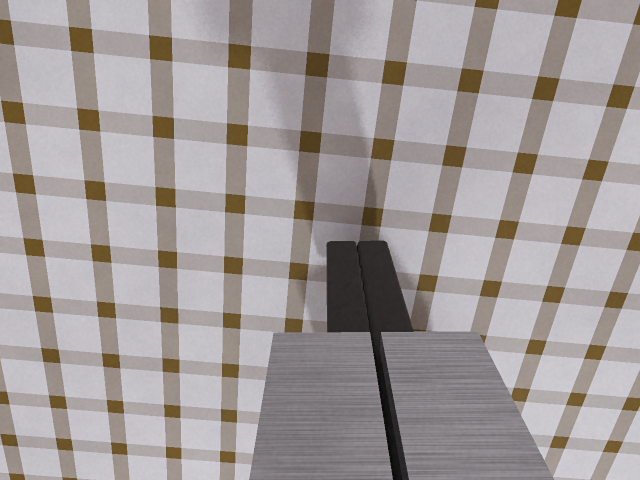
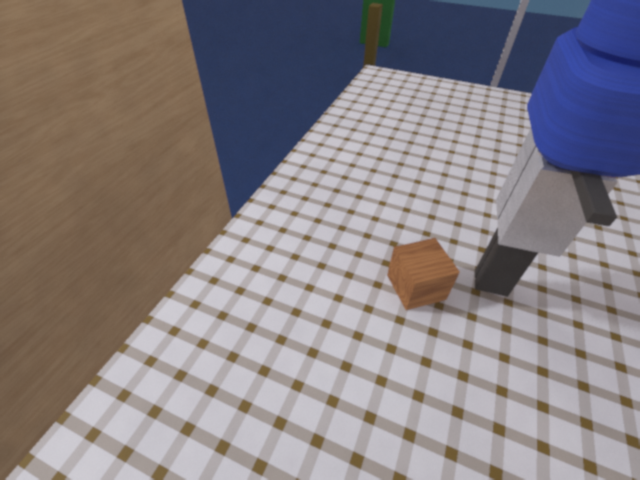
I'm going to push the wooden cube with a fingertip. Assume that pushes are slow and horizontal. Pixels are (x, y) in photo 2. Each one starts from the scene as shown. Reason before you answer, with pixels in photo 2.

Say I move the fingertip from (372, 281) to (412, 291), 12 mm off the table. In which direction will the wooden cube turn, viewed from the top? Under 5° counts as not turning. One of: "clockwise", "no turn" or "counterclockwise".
Center of mass: (420, 273)
Looking along the push, its line passes 14 mm right of the center of mass.
Pushing on the right turns it counterclockwise.
Answer: counterclockwise

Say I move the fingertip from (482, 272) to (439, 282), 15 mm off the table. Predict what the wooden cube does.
Center of mass: (420, 273)
Looking along the push, its line passes 10 mm left of the center of mass.
Pushing on the left turns it clockwise.
Answer: It slides, and turns clockwise by about 35° (seen from above).

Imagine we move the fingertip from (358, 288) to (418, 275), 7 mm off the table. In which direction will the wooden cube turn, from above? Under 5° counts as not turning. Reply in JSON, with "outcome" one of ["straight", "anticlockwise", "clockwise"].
Center of mass: (420, 273)
Looking along the push, its line passes 5 mm left of the center of mass.
Pushing on the left turns it clockwise.
Answer: {"outcome": "clockwise"}
